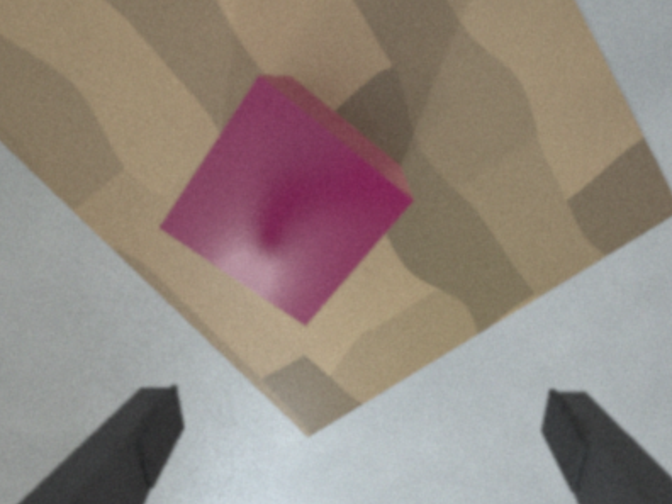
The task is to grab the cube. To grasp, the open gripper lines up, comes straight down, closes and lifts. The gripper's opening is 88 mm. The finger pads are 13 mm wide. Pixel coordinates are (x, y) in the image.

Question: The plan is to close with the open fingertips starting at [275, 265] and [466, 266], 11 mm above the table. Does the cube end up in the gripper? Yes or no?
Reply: No
